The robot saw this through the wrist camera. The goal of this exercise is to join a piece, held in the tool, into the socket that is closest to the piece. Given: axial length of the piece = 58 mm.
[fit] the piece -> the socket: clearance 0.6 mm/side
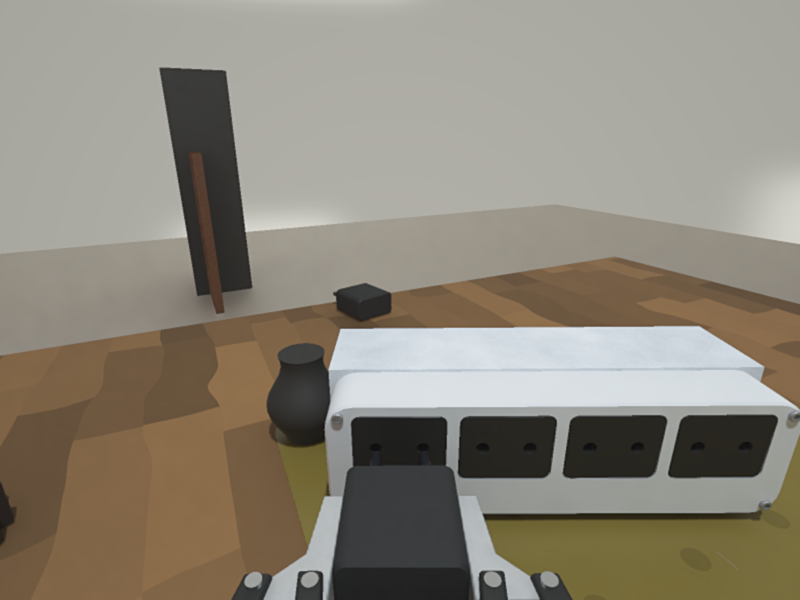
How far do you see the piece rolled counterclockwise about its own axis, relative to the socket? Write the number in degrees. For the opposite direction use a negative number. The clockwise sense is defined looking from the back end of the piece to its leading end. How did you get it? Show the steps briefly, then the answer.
Across its leading end, its midline runs from [371, 454] to [429, 454]
Matched to the socket, that would run from [371, 454] to [429, 454]
So it's rolled about 0°
=> 0
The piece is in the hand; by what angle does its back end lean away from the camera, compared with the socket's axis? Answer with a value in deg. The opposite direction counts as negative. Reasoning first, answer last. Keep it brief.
If it were straight, the piece would be seen about 38° from end-on
It's seen about 39° from end-on
Its back end leans 39 - 38 = 1° farther from the camera, so its leading end points closer to the camera
=> +1
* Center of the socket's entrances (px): [399, 449]
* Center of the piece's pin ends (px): [400, 454]
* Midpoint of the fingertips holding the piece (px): [400, 512]
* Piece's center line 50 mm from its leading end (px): [400, 567]
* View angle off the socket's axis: 38°
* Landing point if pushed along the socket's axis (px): [400, 450]
